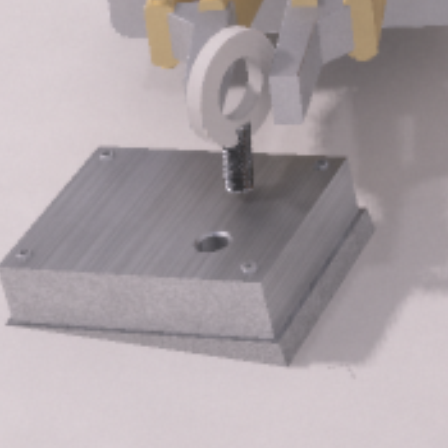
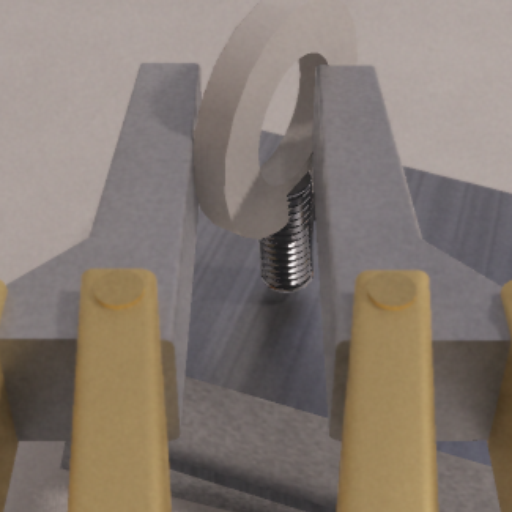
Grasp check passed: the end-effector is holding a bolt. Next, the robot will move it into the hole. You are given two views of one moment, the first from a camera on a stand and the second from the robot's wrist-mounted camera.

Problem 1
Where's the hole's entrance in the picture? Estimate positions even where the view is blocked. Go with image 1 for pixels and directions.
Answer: (212, 241)
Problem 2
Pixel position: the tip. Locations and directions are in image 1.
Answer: (239, 186)
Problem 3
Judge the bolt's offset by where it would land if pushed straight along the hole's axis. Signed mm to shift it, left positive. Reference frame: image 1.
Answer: 10.2 mm
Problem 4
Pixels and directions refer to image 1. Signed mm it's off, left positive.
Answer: -10.2 mm
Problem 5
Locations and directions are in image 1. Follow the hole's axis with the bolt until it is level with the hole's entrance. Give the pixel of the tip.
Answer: (241, 195)
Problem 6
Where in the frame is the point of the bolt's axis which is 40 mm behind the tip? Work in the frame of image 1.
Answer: (231, 50)
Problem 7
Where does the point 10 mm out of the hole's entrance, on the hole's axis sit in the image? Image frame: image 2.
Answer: (321, 152)
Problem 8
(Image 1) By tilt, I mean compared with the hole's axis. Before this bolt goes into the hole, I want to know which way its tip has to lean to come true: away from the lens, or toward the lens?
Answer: Away from the lens
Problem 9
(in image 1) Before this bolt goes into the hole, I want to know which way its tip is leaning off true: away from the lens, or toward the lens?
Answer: Toward the lens
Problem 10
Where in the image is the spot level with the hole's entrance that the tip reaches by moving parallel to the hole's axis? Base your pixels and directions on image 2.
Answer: (285, 288)
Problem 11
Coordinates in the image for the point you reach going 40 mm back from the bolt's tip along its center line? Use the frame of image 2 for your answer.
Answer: (277, 45)
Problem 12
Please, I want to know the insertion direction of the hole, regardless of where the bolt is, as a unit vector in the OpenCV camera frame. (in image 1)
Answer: [0.13, 0.86, 0.50]
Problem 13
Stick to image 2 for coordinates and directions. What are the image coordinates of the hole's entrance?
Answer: (313, 202)
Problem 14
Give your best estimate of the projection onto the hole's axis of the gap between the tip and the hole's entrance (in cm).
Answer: 0.29 cm
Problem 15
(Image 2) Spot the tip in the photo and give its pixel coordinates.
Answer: (287, 273)
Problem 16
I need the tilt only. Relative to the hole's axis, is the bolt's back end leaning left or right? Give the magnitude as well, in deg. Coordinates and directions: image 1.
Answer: right, 9°
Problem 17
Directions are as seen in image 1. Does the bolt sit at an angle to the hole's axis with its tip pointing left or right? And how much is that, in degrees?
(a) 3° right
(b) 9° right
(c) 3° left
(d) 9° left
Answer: d
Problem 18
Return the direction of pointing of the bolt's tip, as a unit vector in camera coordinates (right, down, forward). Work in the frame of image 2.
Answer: [0.03, 0.75, 0.66]
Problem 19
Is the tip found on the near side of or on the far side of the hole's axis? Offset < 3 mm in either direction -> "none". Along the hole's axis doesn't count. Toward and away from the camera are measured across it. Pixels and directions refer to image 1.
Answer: far side
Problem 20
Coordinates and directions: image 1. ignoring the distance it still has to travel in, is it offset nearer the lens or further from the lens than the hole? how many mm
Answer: further from the lens, 19.4 mm
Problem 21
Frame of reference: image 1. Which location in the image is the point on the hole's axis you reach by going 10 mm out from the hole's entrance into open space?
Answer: (204, 209)
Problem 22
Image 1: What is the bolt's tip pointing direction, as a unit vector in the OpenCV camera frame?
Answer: [-0.01, 0.91, 0.42]
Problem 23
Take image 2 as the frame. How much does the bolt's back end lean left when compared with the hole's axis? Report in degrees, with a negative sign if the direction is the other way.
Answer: 7
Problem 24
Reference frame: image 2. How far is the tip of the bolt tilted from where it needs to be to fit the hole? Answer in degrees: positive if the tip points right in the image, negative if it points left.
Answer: +7°
